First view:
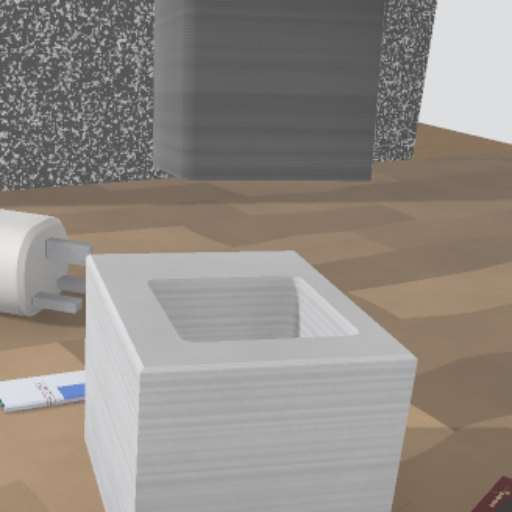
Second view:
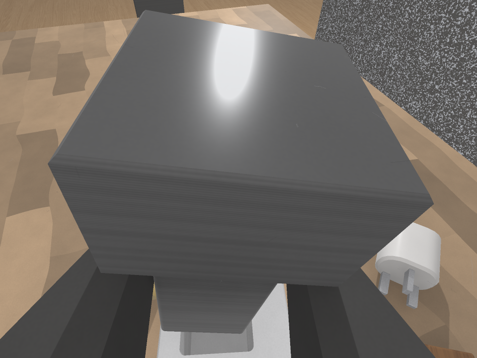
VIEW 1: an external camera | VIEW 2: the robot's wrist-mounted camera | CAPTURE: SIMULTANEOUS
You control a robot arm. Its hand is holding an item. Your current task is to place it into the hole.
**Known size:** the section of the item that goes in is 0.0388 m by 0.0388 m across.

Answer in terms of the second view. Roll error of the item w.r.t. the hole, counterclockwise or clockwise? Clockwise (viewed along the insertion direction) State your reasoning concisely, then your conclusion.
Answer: Across its bottom, its midline runs from [167, 287] to [243, 292]
Matched to the hole, that would run from [166, 290] to [243, 290]
So it's rolled about 3° clockwise
Answer: Clockwise
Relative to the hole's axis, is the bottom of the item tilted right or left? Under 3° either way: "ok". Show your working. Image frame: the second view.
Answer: Bottom at [206, 290]
50 mm back along its center line: [216, 241]
If it were straight, that would be at [197, 242]
The difference has a component of 18.5 px right
At about 2.7 px/mm, that's 18.5 / 2.7 = 6.9 mm
Its rear end leans asin(6.9 / 50) = 8° that way, so its bottom points left
Answer: Left
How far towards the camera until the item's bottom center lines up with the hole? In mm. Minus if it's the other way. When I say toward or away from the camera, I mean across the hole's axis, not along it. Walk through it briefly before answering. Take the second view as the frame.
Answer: The second view: bottom at [206, 290], hole at [216, 313]
The first view: bottom at [254, 172], hole at [247, 305]
Let g be the gap along the axis, d the offset away from the second view's camera, and s the offset to the right in the second view
s ≈ -3.9 mm
In the second view it looks 11.4 mm out along the axis: 0.27 g + 0.96 d + 0.04 s = 11.4
In the first view it looks 28.5 mm out along the axis: 0.94 g - 0.16 d + 0.3 s = 28.5
Solving: g = 32.1 mm, d = 3.0 mm
Answer: 3.0
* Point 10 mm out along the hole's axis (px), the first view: [251, 264]
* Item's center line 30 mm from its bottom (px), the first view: [260, 23]
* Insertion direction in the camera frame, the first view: [-0.06, 0.91, 0.42]
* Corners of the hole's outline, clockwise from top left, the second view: [184, 280], [248, 277], [254, 351], [178, 355]
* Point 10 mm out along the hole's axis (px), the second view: [216, 308]
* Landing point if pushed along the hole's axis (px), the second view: [209, 309]
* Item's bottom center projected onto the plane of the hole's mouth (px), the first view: [242, 312]
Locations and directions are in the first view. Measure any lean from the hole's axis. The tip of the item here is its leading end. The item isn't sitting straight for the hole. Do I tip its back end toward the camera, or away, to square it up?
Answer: Toward
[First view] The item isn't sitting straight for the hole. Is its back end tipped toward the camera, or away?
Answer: Away
